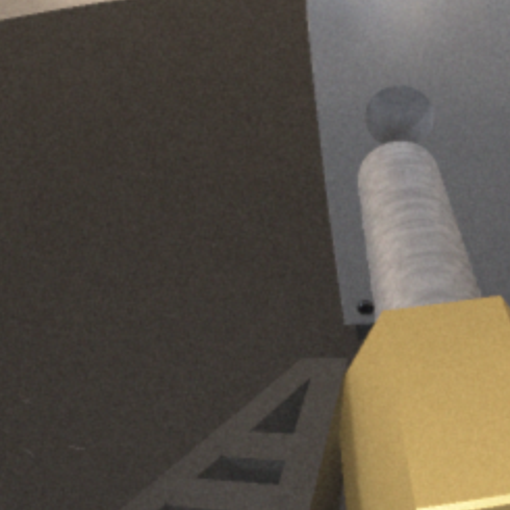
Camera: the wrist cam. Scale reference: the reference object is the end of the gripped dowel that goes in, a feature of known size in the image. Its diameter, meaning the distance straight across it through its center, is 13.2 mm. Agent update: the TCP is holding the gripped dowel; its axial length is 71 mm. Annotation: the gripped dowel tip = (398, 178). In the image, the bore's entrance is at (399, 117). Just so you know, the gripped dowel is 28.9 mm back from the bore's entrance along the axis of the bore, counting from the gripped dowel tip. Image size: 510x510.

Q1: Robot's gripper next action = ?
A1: Tilt the gripped dowel's tail end 6° to the left, pivoting on its tip. Move the gripped dowel 1.8 mm further from the camera. Then push it straight in.
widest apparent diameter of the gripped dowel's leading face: 81 px
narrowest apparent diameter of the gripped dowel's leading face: 71 px
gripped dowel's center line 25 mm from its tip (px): (419, 266)
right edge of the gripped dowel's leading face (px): (438, 175)
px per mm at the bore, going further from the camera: 4.6
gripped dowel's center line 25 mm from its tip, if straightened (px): (399, 268)
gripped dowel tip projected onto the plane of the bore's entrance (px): (398, 109)
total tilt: 6°
